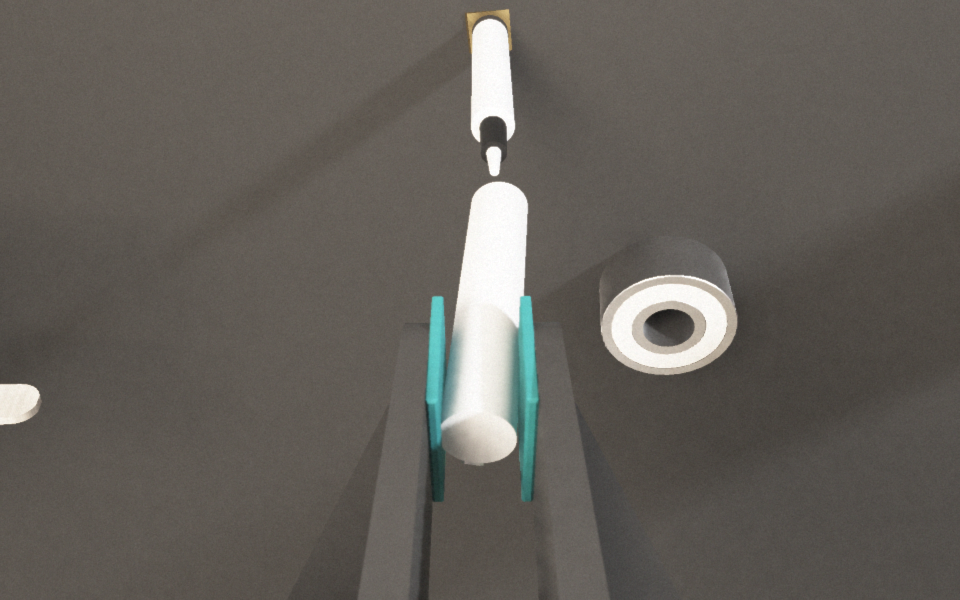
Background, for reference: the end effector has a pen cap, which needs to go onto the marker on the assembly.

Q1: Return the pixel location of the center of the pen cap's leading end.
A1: (499, 205)

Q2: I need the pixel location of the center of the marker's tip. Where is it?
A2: (494, 171)

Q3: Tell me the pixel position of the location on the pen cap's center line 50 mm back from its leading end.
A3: (481, 396)

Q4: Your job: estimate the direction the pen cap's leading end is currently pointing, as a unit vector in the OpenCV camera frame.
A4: [0.07, -0.64, 0.77]

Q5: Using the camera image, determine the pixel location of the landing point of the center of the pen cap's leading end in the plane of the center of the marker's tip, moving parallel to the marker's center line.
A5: (497, 162)

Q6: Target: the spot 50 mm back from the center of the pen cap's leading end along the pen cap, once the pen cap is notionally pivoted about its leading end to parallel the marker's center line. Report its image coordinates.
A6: (507, 396)

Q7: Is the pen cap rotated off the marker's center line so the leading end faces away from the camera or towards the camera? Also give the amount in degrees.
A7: 0°

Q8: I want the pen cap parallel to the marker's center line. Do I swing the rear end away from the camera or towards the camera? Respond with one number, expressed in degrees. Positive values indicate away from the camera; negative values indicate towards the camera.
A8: 0

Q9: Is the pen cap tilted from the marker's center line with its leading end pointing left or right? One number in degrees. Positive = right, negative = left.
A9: 4

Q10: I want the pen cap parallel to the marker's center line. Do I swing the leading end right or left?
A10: left

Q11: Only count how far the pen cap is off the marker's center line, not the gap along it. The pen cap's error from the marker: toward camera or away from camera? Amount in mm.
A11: Toward camera, 2.1 mm.

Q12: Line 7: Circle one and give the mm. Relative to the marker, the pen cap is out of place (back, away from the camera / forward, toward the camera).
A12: Forward, toward the camera, 2.1 mm
